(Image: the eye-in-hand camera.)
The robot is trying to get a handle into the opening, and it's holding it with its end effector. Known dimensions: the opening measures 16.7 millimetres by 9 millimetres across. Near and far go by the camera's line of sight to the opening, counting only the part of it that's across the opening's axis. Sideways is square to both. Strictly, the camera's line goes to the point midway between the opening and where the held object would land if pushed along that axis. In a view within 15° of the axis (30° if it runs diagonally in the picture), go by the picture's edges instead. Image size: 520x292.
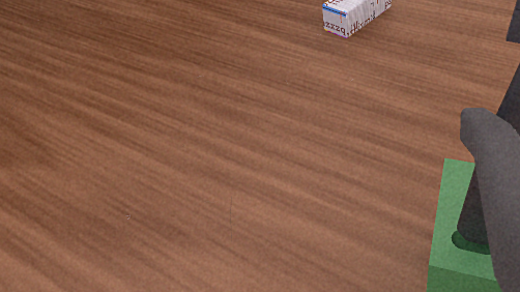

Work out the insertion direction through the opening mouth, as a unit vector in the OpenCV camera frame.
[0.09, 0.82, 0.56]
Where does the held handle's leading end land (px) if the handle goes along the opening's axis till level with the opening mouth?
(474, 241)
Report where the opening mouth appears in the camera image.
(474, 241)
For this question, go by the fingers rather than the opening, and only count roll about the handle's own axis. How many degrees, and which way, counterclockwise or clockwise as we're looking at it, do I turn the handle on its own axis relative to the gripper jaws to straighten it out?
19 degrees counterclockwise
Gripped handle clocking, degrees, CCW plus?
-19°
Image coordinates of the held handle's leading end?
(474, 237)
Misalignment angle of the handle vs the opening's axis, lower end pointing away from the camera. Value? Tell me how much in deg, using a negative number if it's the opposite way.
1
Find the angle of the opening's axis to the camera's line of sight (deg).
37°
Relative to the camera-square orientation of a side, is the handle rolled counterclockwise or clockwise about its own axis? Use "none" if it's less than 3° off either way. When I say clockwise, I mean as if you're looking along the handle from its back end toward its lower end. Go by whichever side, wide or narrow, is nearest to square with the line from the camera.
counterclockwise
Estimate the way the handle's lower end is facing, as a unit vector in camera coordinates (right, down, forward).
[0.00, 0.80, 0.60]
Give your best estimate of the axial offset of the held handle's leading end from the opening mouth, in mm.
2.4 mm
